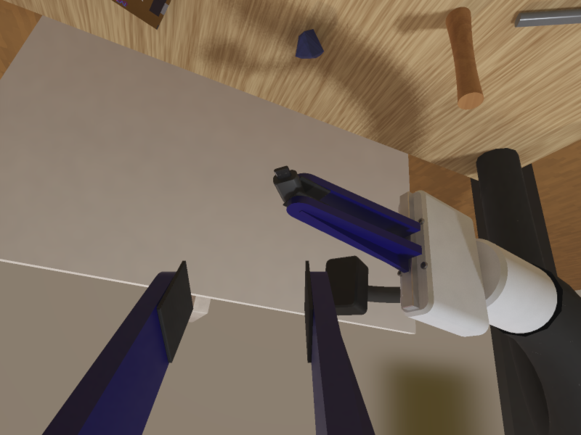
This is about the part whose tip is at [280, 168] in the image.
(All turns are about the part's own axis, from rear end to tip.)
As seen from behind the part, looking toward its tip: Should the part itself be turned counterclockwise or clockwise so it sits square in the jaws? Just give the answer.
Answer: counterclockwise
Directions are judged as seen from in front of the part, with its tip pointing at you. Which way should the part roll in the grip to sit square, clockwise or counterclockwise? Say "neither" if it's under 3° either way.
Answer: clockwise
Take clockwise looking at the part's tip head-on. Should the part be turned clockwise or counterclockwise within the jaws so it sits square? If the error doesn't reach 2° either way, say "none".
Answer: clockwise
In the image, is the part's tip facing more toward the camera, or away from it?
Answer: toward
